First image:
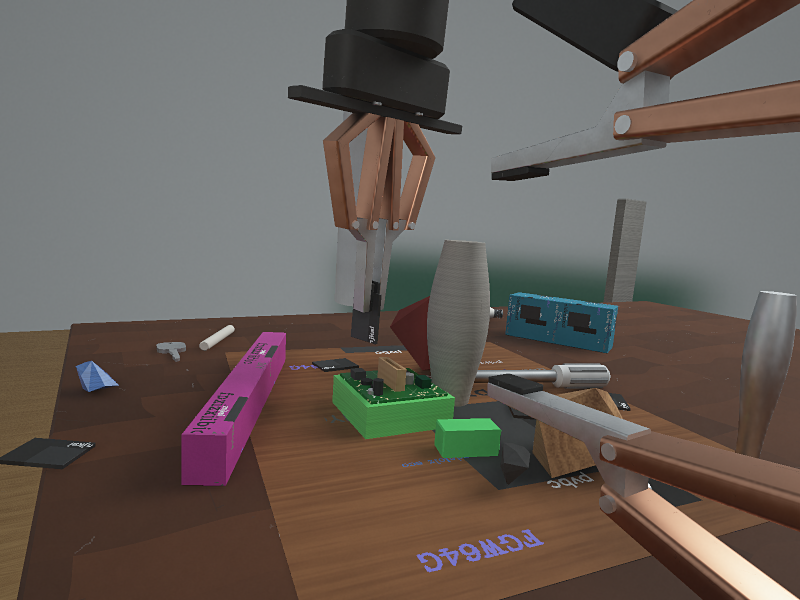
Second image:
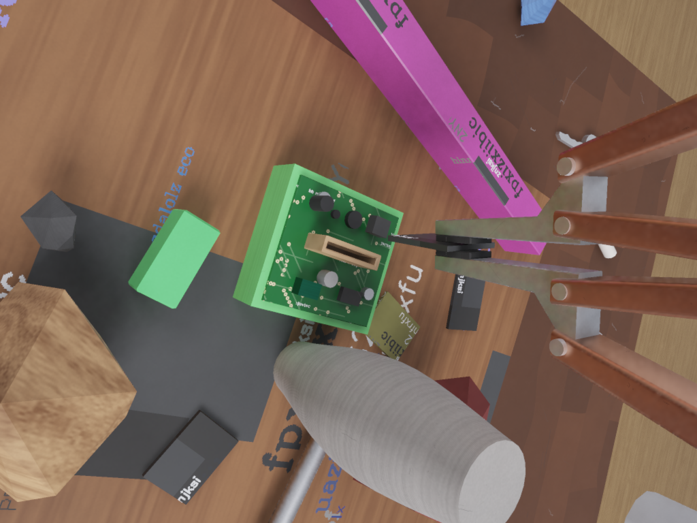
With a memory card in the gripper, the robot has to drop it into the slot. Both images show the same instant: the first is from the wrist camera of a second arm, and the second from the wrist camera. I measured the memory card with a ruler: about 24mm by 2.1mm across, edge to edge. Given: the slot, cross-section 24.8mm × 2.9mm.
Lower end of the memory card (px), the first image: [363, 340]
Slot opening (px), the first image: [392, 363]
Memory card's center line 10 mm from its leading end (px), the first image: [364, 325]
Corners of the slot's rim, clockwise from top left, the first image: [382, 357], [386, 357], [402, 368], [398, 368]
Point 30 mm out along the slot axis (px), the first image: [395, 316]
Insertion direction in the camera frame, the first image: [-0.07, 0.99, 0.16]
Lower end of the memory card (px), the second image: [411, 236]
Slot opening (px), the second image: [352, 253]
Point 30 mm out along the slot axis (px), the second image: [401, 262]
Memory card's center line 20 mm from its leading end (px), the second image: [447, 242]
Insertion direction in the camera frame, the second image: [-0.56, -0.12, 0.82]
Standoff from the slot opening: 11 mm
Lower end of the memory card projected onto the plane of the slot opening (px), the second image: [393, 234]
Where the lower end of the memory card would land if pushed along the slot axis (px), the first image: [362, 356]

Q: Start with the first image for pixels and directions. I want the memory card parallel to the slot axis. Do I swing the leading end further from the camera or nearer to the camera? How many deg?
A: 2° further

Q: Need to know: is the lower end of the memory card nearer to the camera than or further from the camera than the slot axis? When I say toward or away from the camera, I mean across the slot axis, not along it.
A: Further

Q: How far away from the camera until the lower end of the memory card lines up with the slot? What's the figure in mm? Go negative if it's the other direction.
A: -10

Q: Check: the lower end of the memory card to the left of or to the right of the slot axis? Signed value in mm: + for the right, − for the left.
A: -19

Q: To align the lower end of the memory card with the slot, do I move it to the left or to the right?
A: Right

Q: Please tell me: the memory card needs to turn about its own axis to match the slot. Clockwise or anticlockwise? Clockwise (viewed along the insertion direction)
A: Clockwise

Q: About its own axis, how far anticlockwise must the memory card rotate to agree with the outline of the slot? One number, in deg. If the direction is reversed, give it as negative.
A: -20

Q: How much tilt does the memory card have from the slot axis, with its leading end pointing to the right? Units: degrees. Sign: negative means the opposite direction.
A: -1

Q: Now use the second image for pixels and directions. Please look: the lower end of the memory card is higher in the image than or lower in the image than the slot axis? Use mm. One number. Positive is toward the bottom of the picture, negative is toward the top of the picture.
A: -10
